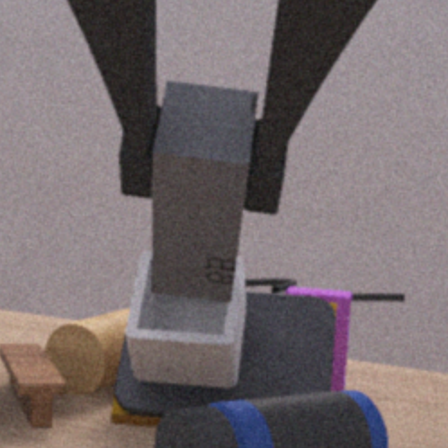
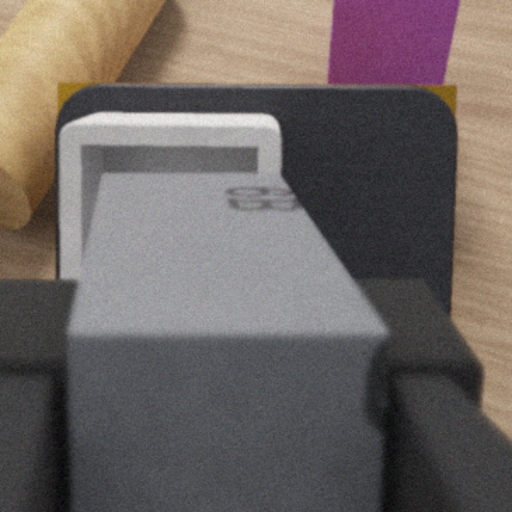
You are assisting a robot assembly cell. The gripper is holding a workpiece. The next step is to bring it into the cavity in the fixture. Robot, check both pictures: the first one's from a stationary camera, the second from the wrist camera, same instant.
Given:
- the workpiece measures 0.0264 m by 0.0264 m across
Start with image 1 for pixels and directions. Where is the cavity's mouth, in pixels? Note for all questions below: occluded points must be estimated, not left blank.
(185, 296)
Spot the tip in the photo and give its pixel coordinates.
(196, 264)
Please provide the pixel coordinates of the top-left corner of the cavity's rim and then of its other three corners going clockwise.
(150, 259), (233, 264), (223, 335), (136, 328)
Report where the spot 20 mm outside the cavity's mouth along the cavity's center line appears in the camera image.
(181, 261)
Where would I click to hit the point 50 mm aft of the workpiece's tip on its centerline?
(203, 173)
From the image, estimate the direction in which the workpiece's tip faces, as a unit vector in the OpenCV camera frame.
[-0.04, 0.52, 0.85]
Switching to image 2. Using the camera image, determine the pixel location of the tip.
(189, 258)
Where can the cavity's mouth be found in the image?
(168, 233)
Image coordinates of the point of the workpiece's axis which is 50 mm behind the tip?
(209, 378)
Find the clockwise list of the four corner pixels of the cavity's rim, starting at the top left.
(80, 144), (258, 146), (255, 322), (81, 317)
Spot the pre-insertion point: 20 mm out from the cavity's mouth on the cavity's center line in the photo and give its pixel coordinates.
(156, 255)
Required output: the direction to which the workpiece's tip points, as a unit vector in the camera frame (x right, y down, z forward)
[0.00, -0.19, 0.98]
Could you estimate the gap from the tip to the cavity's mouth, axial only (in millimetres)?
19.4 mm
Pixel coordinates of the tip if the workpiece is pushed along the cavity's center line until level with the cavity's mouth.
(197, 236)
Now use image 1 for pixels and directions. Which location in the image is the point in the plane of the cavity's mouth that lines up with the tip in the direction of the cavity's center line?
(199, 298)
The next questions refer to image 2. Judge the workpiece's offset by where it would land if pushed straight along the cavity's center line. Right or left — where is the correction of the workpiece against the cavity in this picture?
Left
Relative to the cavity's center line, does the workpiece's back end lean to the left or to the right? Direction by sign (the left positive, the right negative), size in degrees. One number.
-6
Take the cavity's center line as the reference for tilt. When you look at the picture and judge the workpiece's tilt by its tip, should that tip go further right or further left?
The tip should go further right.
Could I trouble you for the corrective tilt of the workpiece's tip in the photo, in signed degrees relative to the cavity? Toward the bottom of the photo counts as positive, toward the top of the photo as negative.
+4°
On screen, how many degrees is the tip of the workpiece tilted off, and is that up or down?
4°, up
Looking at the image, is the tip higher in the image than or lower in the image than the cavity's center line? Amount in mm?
lower, 0.4 mm
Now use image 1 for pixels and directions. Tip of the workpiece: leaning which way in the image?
Left
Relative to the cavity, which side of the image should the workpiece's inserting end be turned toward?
Right
